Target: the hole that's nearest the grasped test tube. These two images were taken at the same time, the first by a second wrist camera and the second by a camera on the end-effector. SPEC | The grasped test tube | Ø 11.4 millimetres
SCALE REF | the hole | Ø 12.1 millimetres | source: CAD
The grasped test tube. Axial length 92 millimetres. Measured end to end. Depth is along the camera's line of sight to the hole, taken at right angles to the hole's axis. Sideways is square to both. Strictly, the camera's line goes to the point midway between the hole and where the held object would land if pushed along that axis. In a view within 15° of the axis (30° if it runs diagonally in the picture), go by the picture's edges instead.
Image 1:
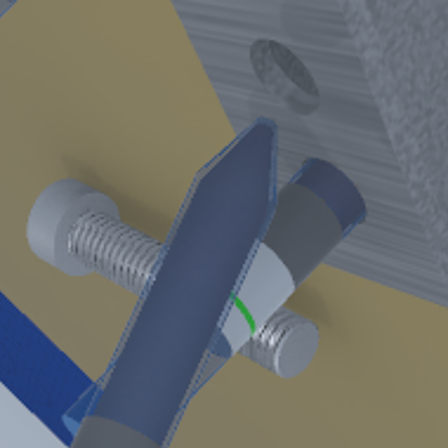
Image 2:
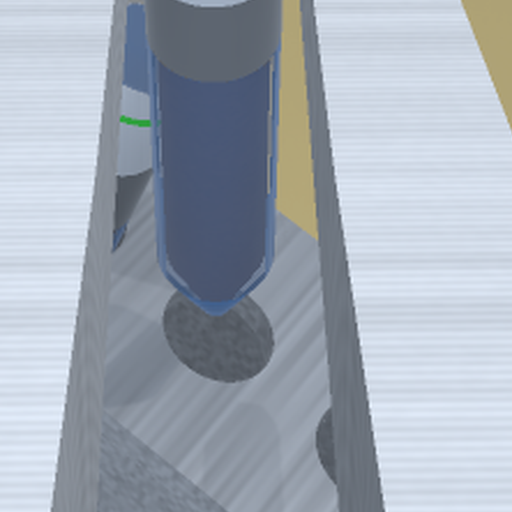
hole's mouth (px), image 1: (284, 77)
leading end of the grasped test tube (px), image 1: (266, 124)
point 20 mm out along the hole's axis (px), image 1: (180, 184)
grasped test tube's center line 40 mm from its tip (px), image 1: (142, 397)
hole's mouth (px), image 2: (218, 330)
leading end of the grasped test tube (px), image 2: (216, 303)
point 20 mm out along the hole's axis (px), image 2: (283, 217)
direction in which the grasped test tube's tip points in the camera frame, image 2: [0.00, 0.67, 0.74]
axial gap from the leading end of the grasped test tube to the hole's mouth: 7 mm
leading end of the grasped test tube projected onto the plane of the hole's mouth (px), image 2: (195, 340)
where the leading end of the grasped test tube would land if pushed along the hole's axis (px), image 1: (301, 88)
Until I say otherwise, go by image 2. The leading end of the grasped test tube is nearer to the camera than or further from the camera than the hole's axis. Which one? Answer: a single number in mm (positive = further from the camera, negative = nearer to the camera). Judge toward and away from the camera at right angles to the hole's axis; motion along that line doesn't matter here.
-3
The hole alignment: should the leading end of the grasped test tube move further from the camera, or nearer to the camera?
further
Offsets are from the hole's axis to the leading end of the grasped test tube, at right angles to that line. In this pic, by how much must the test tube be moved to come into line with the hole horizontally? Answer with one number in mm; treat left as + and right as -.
-2 mm
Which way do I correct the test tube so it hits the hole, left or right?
right
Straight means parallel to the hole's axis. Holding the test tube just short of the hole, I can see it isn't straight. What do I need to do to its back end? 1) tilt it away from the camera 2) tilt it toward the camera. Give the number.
1
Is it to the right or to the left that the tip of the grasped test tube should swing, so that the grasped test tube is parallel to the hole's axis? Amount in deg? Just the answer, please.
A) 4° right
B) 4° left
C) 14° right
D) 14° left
D
